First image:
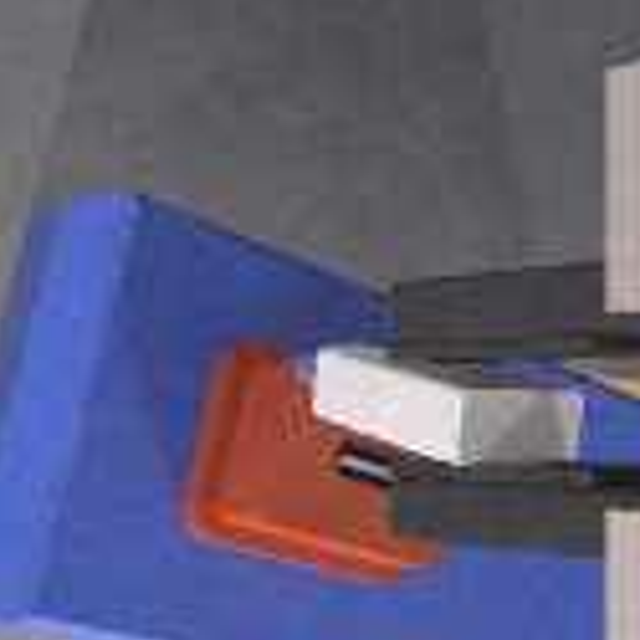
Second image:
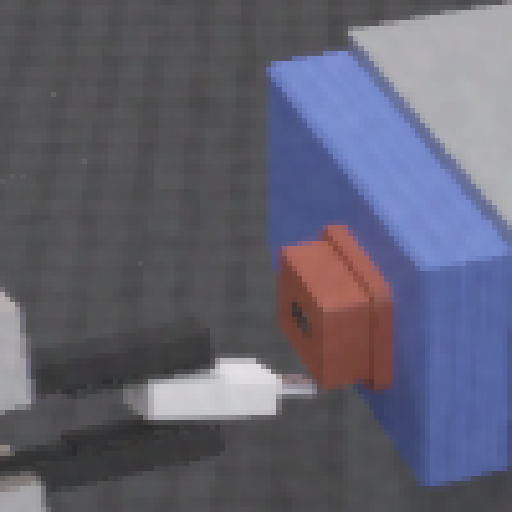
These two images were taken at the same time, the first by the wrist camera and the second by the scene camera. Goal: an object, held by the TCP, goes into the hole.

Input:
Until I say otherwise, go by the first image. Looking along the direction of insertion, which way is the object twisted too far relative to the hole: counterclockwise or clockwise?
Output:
counterclockwise
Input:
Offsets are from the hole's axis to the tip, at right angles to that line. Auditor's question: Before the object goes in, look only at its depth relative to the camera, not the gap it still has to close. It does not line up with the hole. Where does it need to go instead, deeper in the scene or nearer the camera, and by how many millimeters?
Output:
Deeper in the scene, 6 mm
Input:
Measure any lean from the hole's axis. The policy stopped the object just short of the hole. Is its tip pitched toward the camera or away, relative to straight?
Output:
Its tip is pitched away from the camera.
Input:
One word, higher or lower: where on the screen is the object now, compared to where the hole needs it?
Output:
higher
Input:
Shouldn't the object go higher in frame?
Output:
No
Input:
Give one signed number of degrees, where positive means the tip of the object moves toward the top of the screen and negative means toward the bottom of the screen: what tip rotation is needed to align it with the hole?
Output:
-11
